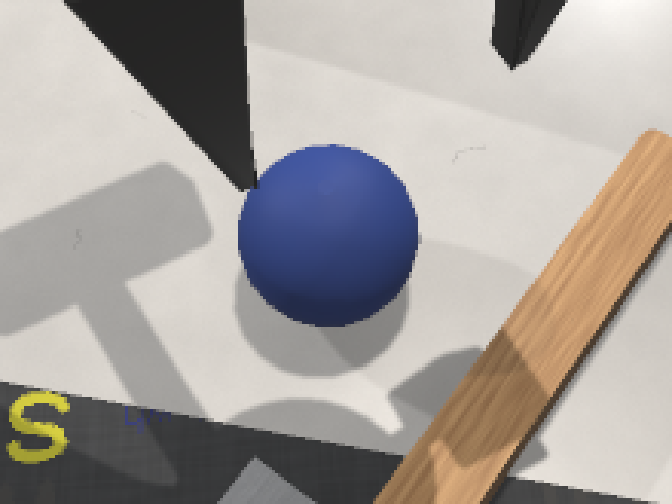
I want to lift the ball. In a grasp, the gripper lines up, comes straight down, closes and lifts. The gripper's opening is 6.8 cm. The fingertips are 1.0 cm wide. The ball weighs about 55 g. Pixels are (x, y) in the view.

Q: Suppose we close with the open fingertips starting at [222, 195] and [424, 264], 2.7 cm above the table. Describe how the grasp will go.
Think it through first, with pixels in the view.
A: Way in: clear.
The fingers overlap it by 2.9 cm from their tips.
Width at the pads: 5.5 cm
Once gripped, the pads press on it head-on.
Weight: about 55 g
Center of mass: [328, 235], 0.2 cm horizontally from the middle of where it's gripped
The pads can hold that.
Answer: It's held firmly, and lifts cleanly.
